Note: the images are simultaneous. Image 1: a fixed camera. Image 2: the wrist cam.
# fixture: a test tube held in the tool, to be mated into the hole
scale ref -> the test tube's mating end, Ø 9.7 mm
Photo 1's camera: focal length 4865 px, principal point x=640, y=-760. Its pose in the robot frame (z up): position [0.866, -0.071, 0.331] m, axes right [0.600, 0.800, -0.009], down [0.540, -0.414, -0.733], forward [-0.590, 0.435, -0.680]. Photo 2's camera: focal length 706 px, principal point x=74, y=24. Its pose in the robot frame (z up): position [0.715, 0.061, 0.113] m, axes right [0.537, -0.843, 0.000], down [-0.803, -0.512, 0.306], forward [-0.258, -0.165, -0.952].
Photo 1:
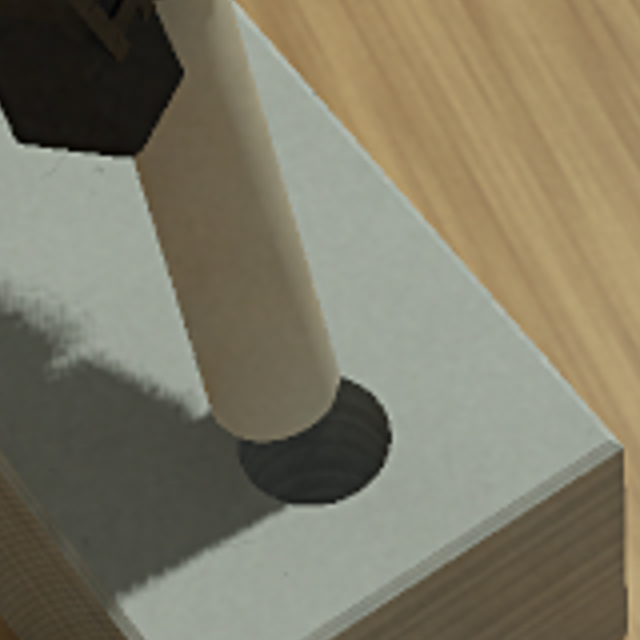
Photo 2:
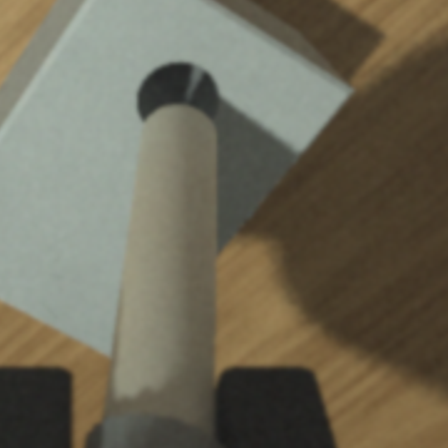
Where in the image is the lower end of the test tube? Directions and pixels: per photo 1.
x=278, y=399
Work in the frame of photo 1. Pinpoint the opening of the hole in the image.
x=314, y=439
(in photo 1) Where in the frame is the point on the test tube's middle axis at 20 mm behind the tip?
x=213, y=185
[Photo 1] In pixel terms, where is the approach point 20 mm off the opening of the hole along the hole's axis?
x=298, y=278
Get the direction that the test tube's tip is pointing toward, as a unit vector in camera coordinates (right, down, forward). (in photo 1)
[0.19, 0.87, 0.46]
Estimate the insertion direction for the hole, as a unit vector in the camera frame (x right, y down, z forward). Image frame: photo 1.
[0.01, 0.73, 0.68]
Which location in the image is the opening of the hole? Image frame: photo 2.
x=178, y=100
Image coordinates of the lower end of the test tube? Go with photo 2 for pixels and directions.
x=179, y=130
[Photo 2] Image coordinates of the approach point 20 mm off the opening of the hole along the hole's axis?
x=204, y=176
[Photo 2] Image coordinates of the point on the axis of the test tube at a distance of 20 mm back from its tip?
x=170, y=254
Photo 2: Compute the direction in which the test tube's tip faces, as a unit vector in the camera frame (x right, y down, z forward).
[0.17, -0.54, 0.82]
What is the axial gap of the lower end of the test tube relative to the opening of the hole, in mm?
3.4 mm
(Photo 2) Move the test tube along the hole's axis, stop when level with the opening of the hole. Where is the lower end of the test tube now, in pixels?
x=175, y=119
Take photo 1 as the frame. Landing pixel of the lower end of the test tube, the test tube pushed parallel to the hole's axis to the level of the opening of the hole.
x=280, y=426
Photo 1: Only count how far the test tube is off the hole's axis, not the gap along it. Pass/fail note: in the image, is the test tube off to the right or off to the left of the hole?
Off to the left
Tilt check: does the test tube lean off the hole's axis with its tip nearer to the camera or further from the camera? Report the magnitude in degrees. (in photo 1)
nearer, 16 degrees
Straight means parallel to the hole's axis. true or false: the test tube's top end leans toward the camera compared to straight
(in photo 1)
false
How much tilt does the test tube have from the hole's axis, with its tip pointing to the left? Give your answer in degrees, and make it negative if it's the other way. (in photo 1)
-9
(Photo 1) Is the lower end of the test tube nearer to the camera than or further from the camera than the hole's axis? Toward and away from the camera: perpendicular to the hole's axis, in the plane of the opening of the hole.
further
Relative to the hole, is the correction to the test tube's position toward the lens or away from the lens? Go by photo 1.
Toward the lens
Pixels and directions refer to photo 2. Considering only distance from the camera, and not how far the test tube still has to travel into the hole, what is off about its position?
It is too far from the camera
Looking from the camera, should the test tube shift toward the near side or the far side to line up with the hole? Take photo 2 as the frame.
Near side
